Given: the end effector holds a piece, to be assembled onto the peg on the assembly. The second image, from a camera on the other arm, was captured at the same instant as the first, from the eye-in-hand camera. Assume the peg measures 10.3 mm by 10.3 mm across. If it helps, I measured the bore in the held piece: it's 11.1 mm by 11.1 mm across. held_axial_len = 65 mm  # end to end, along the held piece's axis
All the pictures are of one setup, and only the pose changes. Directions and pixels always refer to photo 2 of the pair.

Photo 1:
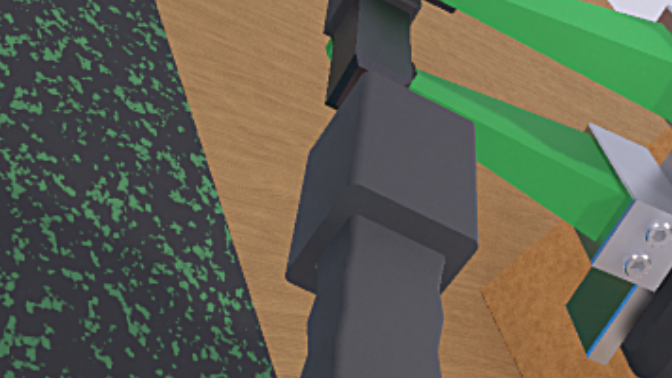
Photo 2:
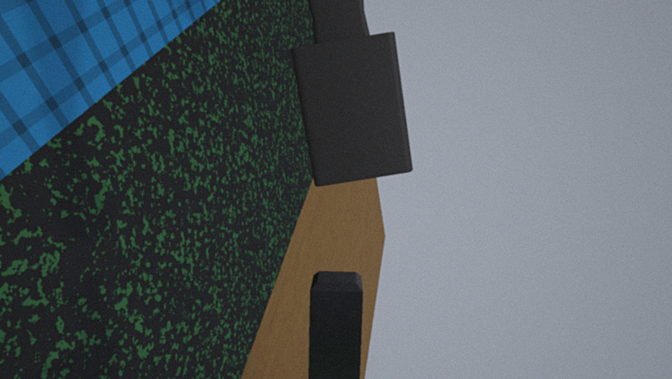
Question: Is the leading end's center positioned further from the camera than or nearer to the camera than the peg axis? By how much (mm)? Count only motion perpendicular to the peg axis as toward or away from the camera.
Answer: 2 mm nearer

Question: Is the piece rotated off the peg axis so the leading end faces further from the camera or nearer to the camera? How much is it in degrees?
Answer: 3 degrees further
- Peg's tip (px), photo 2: (337, 276)
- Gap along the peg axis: 21 mm

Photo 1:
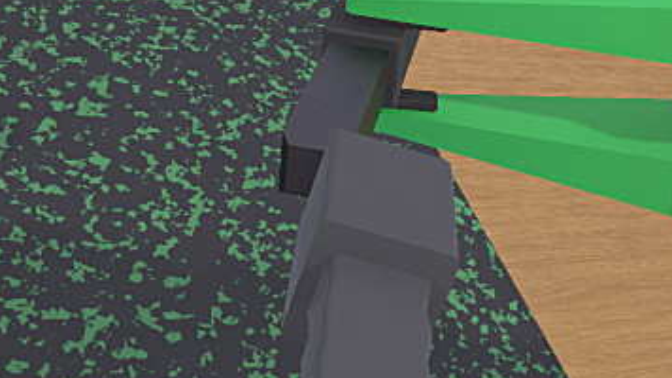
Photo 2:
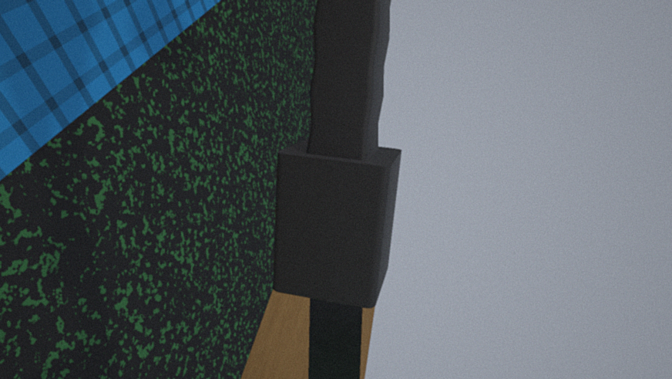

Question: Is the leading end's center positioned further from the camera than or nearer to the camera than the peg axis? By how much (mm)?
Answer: 10 mm nearer

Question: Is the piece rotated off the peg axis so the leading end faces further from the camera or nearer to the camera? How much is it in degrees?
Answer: 9 degrees further
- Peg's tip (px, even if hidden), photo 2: (337, 276)
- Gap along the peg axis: 3 mm

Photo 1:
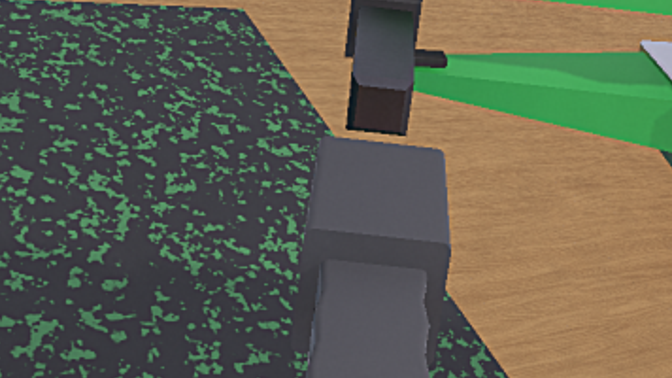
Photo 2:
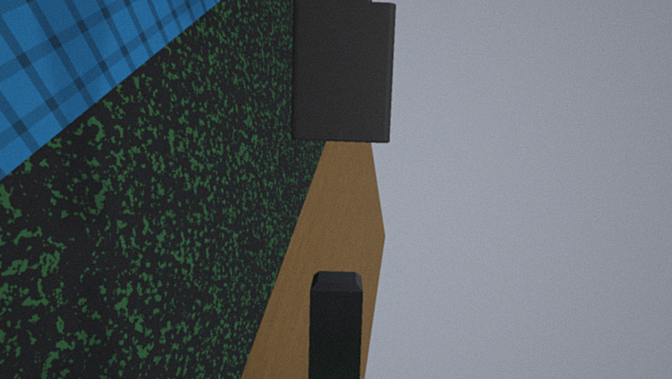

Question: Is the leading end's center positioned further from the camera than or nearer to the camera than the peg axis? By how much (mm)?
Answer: 0 mm

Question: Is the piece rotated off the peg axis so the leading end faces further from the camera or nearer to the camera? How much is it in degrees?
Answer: 0 degrees
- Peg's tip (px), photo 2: (337, 276)
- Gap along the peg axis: 27 mm

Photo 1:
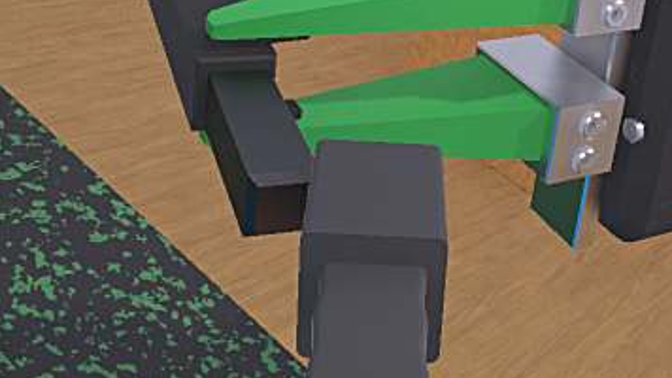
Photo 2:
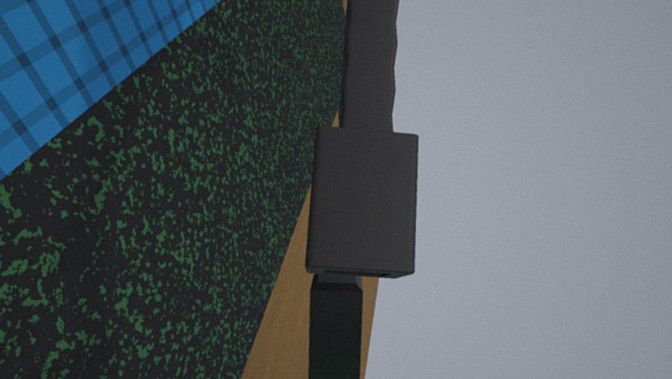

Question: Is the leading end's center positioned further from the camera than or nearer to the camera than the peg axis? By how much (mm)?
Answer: 12 mm nearer

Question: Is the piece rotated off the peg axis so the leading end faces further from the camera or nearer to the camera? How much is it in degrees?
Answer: 20 degrees nearer
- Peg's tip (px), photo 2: (337, 276)
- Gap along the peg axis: 4 mm

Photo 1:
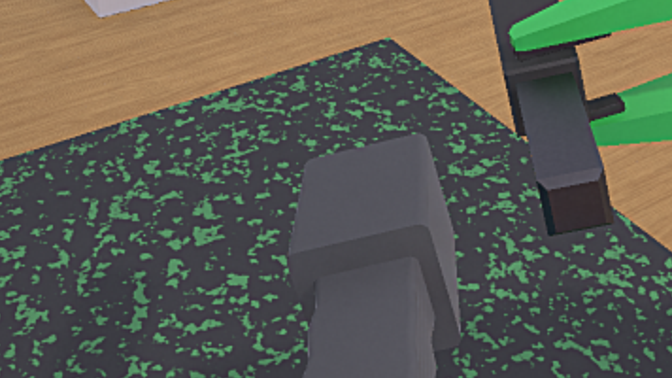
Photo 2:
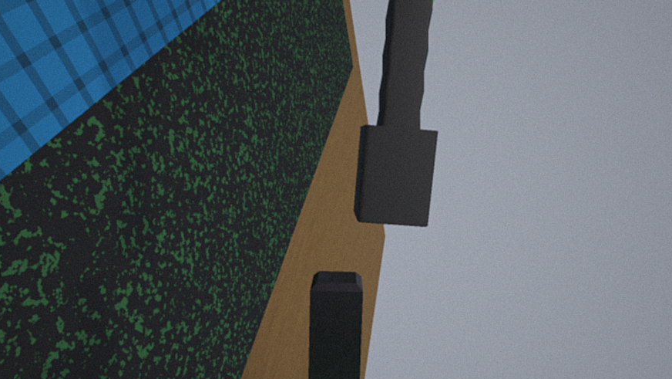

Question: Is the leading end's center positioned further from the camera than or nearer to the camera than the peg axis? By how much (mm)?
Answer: 28 mm further

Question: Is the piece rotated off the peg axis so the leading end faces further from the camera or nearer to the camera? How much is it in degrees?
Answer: 0 degrees
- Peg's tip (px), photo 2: (337, 276)
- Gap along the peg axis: 8 mm
